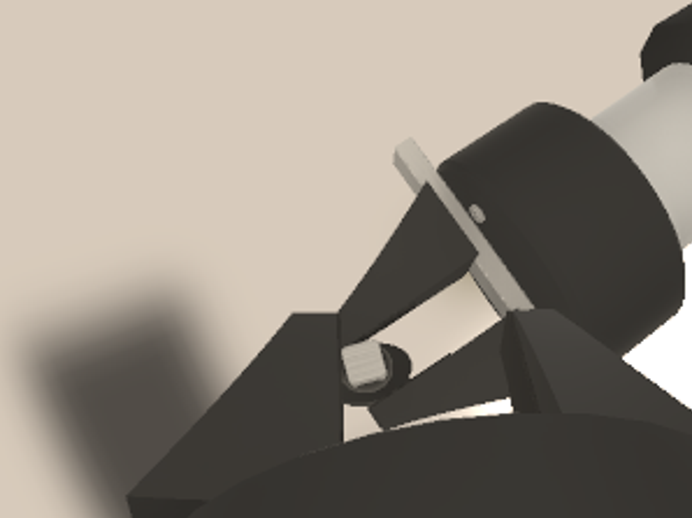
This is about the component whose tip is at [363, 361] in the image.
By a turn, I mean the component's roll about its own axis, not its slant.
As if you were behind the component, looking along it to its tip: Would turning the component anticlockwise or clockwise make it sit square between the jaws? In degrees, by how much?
18° clockwise

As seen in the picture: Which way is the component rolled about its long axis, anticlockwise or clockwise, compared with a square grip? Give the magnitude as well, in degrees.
18° clockwise

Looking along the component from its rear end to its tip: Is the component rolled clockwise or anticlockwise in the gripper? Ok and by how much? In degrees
18° anticlockwise
